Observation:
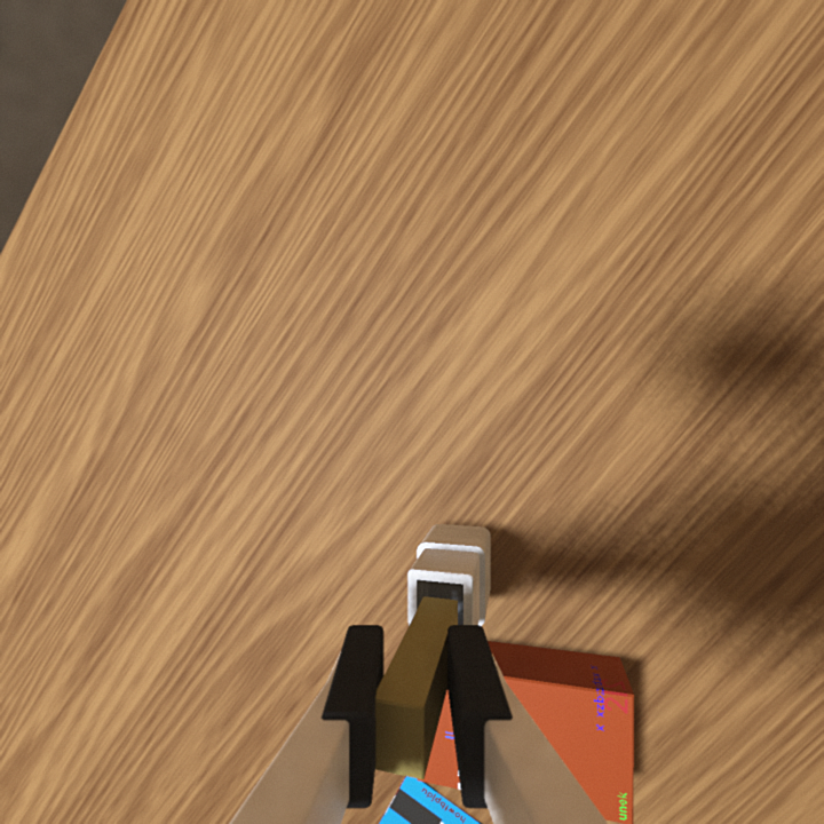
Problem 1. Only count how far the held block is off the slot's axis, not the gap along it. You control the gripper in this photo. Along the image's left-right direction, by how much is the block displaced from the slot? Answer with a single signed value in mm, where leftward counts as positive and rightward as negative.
-1.3 mm
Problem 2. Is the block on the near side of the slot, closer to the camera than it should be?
No
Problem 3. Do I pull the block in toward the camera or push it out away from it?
Pull it in toward the camera, 1.6 mm.
